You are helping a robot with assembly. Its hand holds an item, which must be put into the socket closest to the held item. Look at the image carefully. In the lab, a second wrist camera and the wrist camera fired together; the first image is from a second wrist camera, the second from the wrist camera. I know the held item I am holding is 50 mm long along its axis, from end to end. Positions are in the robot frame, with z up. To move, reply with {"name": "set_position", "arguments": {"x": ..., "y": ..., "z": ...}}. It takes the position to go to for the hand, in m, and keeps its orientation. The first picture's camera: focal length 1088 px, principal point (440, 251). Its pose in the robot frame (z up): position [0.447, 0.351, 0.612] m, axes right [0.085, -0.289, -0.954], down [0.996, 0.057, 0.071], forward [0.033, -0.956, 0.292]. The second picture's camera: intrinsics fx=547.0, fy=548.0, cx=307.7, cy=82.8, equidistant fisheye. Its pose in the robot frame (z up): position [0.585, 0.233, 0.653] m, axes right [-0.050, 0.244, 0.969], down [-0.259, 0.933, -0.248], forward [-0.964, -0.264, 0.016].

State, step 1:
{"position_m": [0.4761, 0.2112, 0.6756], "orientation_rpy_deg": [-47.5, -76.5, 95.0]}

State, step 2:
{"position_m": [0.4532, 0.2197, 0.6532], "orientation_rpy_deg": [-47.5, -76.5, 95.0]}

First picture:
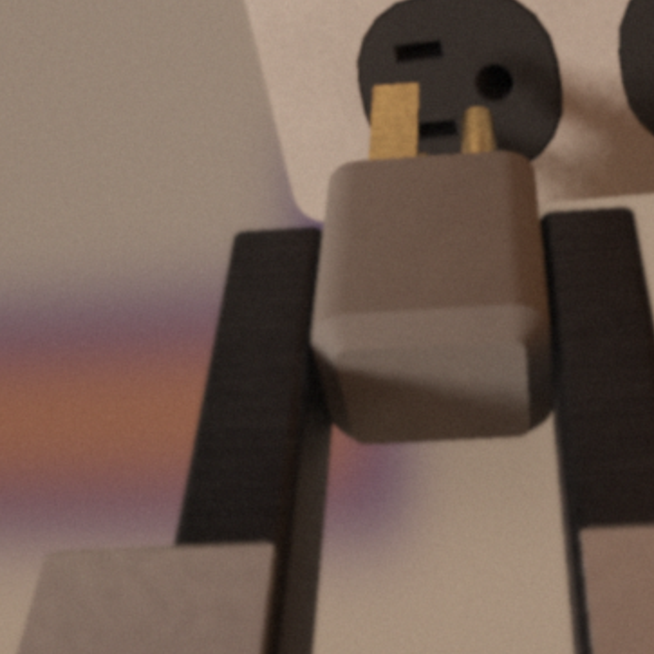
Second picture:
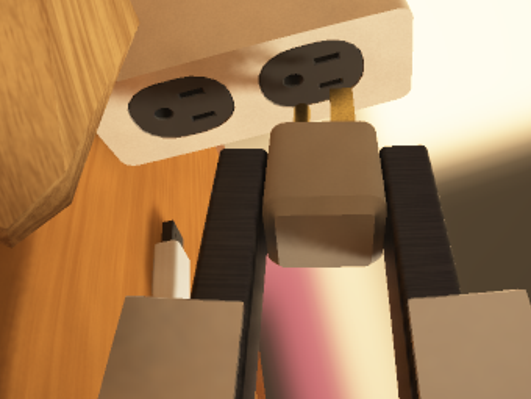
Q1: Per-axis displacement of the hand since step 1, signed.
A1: [-0.0229, 0.0085, -0.0224]
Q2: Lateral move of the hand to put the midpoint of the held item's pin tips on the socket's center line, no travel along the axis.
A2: {"name": "set_position", "arguments": {"x": 0.4521, "y": 0.2201, "z": 0.6529}}
